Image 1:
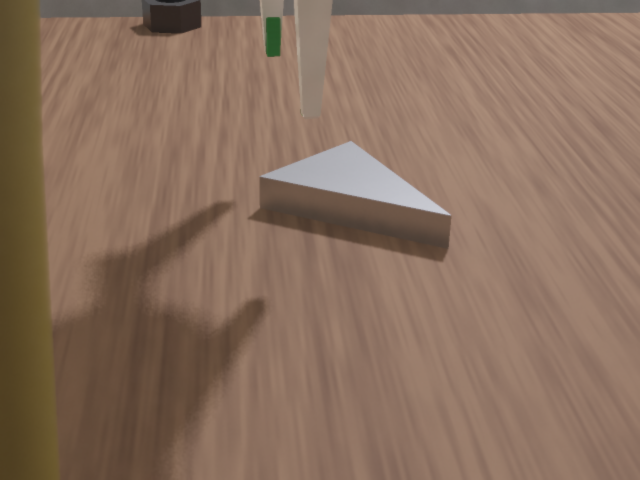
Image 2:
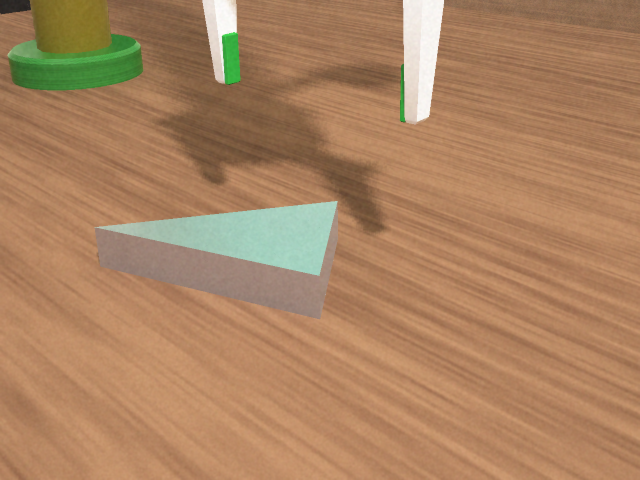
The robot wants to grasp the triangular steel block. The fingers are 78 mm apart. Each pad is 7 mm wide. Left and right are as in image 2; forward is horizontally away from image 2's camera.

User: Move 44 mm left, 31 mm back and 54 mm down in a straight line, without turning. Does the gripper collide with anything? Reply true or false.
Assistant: true
